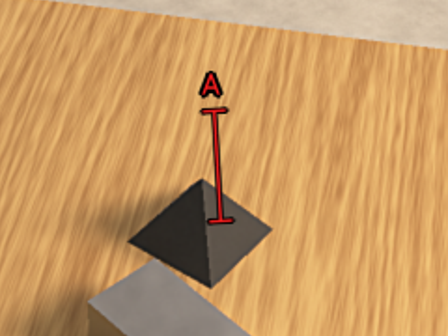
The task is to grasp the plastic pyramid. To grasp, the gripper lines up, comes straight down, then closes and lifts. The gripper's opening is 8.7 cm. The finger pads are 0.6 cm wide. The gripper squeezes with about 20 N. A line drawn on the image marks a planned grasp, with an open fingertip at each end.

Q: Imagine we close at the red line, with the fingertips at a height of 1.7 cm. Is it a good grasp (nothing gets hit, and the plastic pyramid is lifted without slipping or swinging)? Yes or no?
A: No
